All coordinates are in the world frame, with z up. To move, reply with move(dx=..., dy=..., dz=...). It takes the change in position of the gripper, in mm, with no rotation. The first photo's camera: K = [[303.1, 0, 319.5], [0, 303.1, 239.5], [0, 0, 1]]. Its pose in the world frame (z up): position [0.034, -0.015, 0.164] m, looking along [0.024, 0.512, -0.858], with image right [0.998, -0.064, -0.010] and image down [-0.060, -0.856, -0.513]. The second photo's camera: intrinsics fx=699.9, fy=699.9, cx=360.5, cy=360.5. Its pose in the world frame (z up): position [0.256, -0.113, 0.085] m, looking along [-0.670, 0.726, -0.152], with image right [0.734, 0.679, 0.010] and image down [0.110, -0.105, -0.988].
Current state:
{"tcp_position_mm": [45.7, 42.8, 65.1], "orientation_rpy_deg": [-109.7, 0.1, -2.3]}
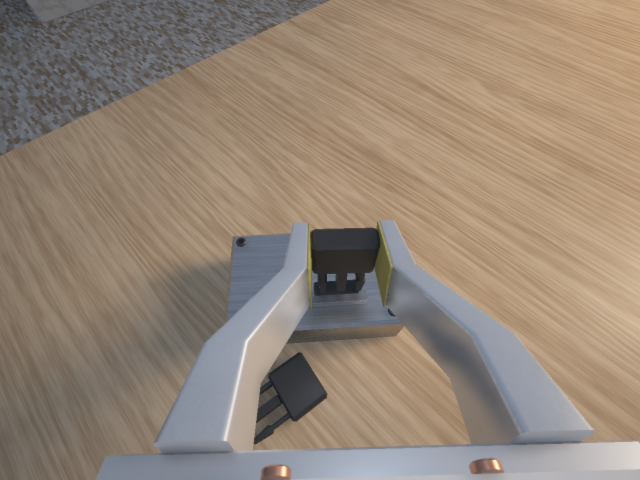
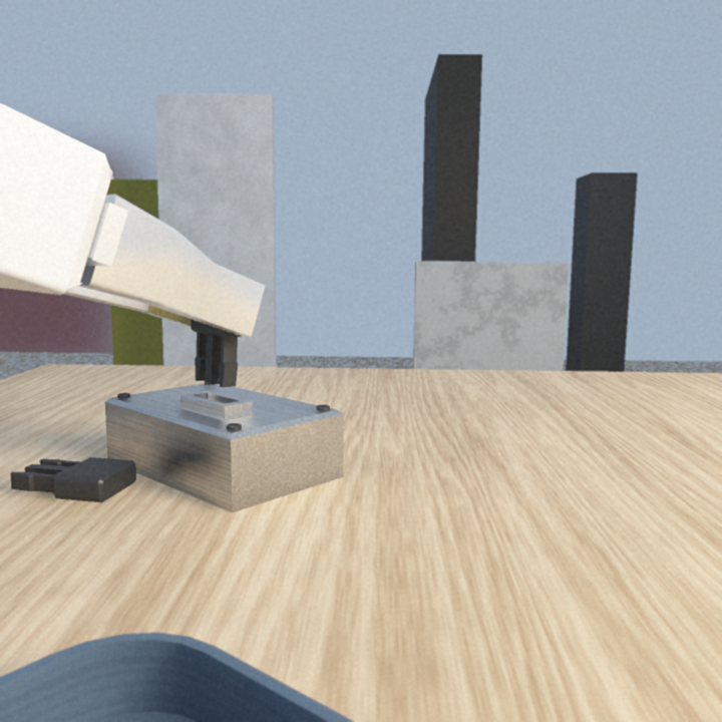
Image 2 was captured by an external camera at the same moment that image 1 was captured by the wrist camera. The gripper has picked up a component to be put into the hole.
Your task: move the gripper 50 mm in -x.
move(dx=-50.0, dy=0.0, dz=0.0)
